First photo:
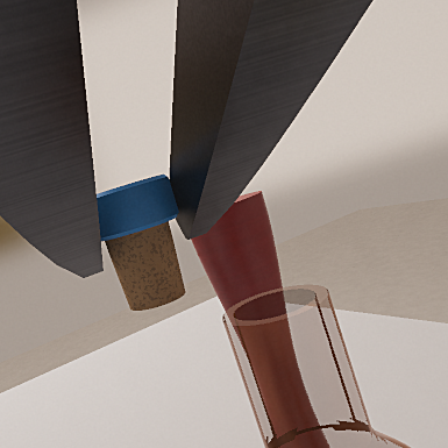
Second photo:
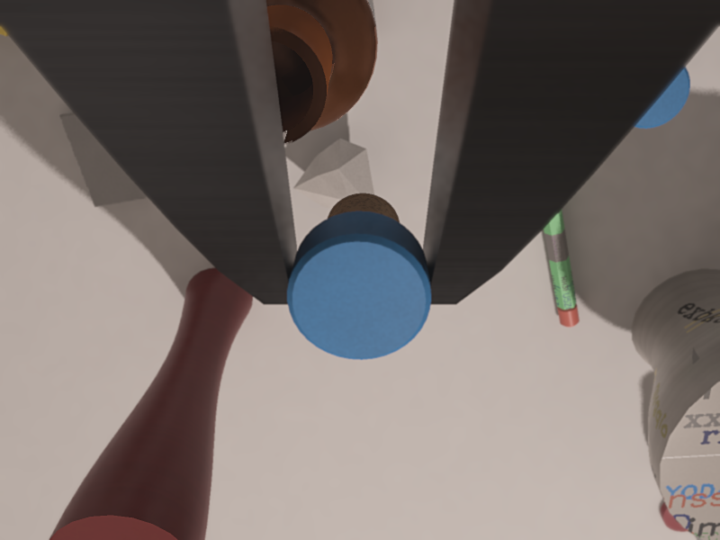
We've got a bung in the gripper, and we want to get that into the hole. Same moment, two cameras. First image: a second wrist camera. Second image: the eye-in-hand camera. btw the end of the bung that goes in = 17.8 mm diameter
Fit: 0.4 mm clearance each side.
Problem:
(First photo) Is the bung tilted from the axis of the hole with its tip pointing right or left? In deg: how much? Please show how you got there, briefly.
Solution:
Tip at (157, 300)
30 mm back along its center line: (125, 195)
If it were straight, that would be at (122, 196)
The difference has a component of 3.3 px right
At about 3.68 px/mm, that's 3.3 / 3.68 = 0.9 mm
Its rear end leans asin(0.9 / 30) = 2° that way, so its tip points left
Answer: Left, 2 degrees
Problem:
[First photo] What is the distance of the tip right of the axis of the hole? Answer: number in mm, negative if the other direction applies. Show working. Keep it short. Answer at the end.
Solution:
Tip at (157, 300), hole at (273, 304)
Gap along the axis ≈ 4.2 mm
Pushed straight in, it lands at (162, 314)
Its miss has a component of 107.2 px left
Scale that way ≈ 4.02 px/mm
Offset = 107.2 / 4.02 = 26.7 mm
Answer: -26.7
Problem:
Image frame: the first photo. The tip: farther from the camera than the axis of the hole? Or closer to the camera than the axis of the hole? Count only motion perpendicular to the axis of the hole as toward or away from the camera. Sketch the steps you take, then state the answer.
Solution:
The first photo: tip at (157, 300), hole at (273, 304)
The second photo: tip at (363, 227), hole at (266, 88)
Let g be the gap along the axis, d the offset away from the first photo's camera, and s the offset to the right in the first photo
s ≈ -26.7 mm
In the first photo it looks 9.2 mm out along the axis: 0.96 g + 0.28 d + 0.03 s = 9.2
In the second photo it looks 15.6 mm out along the axis: 0.26 g + 0.94 d + 0.22 s = 15.6
Solving: g = 4.1 mm, d = 21.7 mm
Answer: Farther
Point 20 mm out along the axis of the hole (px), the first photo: (246, 219)
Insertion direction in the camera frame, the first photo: [0.32, 0.94, 0.06]
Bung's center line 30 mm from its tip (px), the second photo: (359, 295)
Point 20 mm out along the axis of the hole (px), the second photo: (253, 115)
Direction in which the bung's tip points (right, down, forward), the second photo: [0.03, -0.45, 0.89]
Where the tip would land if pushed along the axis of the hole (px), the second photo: (363, 220)
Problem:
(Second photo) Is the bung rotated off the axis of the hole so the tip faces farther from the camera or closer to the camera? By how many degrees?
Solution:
Farther, 1 degree
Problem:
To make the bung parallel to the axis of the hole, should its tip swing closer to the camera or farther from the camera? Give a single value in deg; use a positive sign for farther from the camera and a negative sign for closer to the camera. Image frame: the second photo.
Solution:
-1
